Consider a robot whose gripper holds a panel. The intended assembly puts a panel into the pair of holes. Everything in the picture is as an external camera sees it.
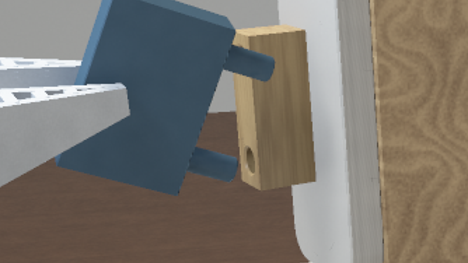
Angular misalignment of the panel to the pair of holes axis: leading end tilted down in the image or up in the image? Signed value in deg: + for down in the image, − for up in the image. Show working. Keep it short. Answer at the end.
Leading end at (252, 120)
50 mm back along its center line: (89, 74)
If it were straight, that would be at (87, 144)
The difference has a component of 69.3 px up in the image
At about 3.46 px/mm, that's 69.3 / 3.46 = 20.0 mm
Its tail end leans asin(20.0 / 50) = 24° that way, so its leading end points down in the image
=> 24
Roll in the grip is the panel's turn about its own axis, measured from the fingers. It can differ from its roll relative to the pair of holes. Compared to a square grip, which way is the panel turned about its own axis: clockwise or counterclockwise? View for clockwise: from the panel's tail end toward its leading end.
clockwise
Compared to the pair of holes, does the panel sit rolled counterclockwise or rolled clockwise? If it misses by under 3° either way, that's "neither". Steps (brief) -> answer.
Across its leading end, its midline runs from (230, 181) to (274, 58)
Matched to the pair of holes, that would run from (232, 184) to (272, 56)
So it's rolled about 10° clockwise
=> clockwise
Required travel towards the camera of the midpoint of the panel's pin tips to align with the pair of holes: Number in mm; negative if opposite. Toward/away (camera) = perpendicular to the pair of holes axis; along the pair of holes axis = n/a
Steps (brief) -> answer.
Leading end at (252, 120), pair of holes at (245, 110)
Gap along the axis ≈ 7.5 mm
Pushed straight in, it lands at (275, 117)
Its miss has a component of 28.7 px towards the camera
Scale that way ≈ 1.1 px/mm
Offset = 28.7 / 1.1 = 26.1 mm
=> -26.1
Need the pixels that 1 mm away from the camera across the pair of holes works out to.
1.0
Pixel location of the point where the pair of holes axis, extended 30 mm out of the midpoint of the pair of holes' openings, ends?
(154, 123)
